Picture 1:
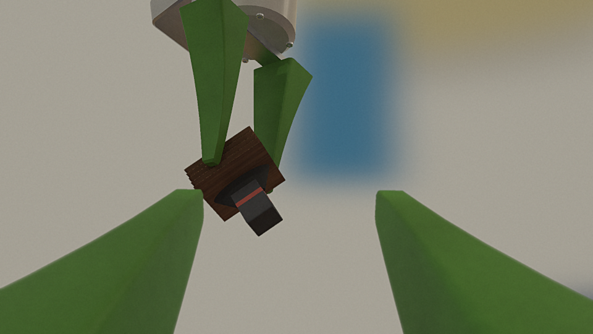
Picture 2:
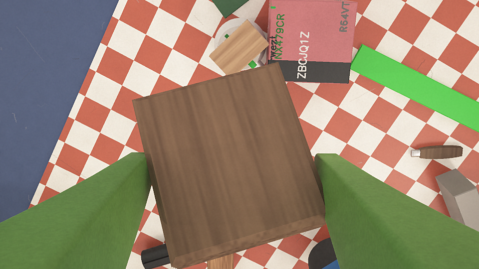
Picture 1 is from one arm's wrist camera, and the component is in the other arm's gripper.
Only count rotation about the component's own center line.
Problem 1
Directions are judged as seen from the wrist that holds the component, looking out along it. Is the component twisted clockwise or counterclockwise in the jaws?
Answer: counterclockwise

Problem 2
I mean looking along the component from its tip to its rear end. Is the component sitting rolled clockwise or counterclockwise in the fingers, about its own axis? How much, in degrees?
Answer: clockwise, 16°

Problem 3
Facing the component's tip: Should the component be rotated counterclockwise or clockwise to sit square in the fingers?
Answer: counterclockwise
